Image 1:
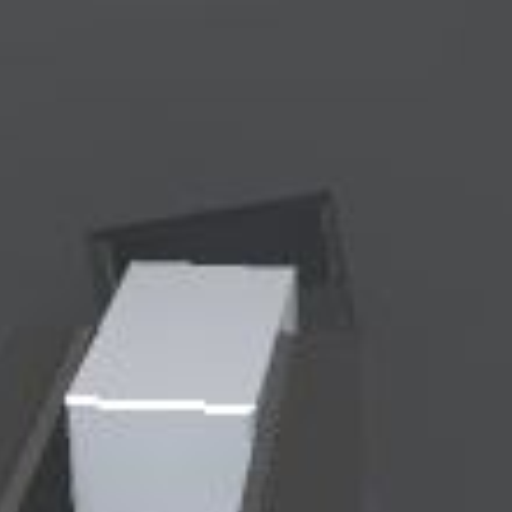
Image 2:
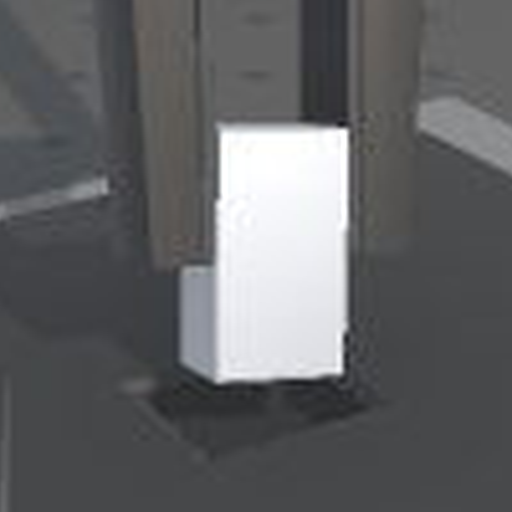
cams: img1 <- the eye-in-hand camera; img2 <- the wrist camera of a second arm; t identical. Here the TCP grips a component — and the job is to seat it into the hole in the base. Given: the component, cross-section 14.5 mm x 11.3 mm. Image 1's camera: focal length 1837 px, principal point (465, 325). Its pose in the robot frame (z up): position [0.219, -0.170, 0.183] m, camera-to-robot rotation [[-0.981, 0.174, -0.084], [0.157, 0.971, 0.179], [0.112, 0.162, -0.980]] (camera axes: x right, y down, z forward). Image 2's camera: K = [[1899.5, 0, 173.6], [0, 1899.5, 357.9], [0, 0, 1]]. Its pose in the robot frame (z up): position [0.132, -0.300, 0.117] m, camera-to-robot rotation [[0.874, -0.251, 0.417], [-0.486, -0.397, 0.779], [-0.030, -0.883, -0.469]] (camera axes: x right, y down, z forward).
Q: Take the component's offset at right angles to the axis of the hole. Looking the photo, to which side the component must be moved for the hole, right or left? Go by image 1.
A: Right
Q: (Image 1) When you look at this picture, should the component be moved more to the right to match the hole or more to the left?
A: right
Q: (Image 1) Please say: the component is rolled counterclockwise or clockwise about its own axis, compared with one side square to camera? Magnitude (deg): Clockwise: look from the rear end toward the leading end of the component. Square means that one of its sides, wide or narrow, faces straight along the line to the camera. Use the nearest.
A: Counterclockwise, 19 degrees
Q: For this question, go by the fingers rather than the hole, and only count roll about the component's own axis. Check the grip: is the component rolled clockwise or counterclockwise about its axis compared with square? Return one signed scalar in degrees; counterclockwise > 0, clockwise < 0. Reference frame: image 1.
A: 0
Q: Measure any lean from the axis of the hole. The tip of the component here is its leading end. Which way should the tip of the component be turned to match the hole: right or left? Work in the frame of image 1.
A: Left
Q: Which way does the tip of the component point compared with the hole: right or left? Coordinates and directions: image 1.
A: Right
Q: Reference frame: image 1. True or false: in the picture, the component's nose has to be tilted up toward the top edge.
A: False
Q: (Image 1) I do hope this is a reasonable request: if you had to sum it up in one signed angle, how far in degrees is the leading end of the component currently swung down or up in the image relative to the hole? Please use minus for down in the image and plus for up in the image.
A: +16°
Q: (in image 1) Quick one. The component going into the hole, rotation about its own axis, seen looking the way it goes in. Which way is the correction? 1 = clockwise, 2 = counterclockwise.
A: 2
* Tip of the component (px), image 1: (216, 320)
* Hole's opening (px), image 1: (228, 315)
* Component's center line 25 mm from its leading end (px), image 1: (166, 457)
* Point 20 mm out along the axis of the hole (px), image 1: (224, 354)
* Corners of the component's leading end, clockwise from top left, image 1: (133, 260), (295, 266), (296, 379), (139, 372)
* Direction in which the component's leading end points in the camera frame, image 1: [0.03, -0.43, 0.90]
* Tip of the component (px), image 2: (261, 371)
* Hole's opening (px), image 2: (252, 393)
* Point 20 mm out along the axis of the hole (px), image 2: (250, 226)
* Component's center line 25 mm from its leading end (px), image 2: (265, 141)
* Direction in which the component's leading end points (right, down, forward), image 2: [-0.01, 0.99, 0.17]
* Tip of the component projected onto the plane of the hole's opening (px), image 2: (261, 391)
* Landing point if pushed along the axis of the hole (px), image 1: (216, 316)
